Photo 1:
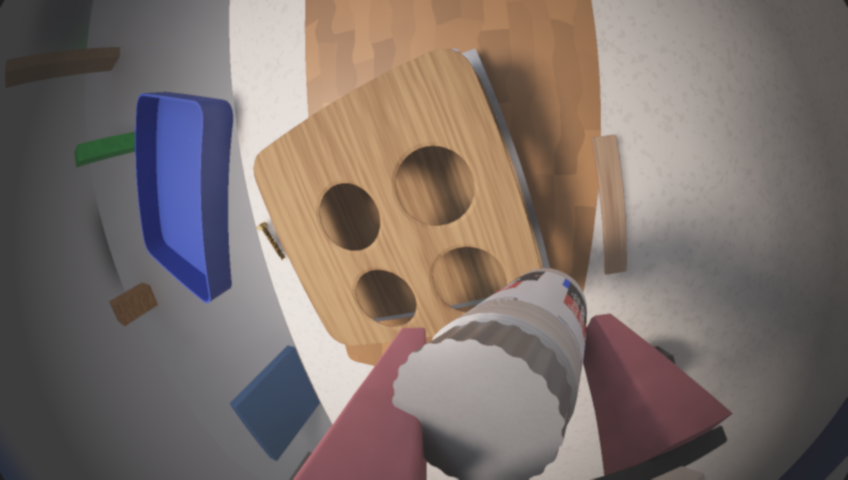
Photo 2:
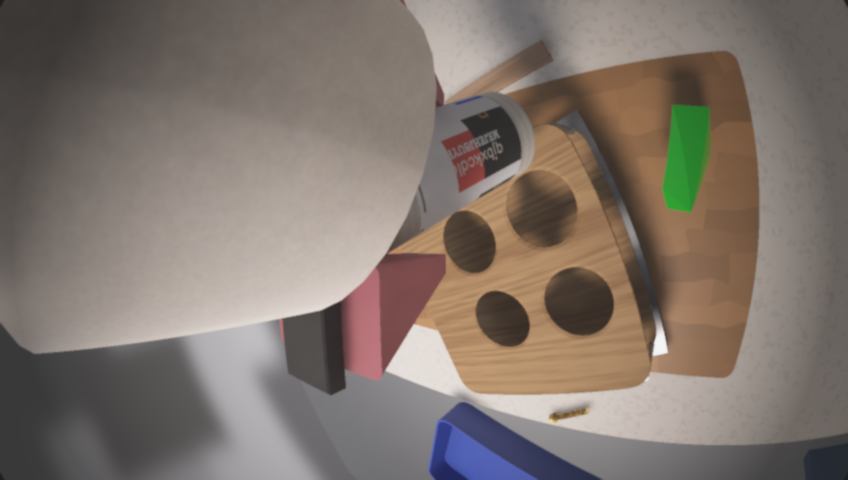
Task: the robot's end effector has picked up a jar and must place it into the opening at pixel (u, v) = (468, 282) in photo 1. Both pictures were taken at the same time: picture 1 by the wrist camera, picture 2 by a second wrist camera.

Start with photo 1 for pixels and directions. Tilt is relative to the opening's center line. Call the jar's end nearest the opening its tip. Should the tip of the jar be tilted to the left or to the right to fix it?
The tip should be tilted to the left.

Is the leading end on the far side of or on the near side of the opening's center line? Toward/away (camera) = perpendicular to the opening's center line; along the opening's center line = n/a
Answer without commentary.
near side

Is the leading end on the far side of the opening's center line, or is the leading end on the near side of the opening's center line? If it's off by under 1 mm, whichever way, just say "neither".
near side

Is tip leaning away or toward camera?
away

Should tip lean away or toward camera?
toward

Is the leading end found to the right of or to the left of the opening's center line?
right

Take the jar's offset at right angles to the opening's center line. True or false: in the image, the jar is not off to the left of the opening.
True
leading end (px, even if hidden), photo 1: [544, 310]
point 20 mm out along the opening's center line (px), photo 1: [462, 301]
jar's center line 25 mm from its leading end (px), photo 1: [534, 328]
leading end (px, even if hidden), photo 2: [501, 133]
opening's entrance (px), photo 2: [539, 209]
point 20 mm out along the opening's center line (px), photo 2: [523, 216]
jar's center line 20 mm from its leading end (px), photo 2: [469, 147]
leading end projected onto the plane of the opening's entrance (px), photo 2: [524, 135]
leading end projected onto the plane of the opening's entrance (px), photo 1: [541, 284]
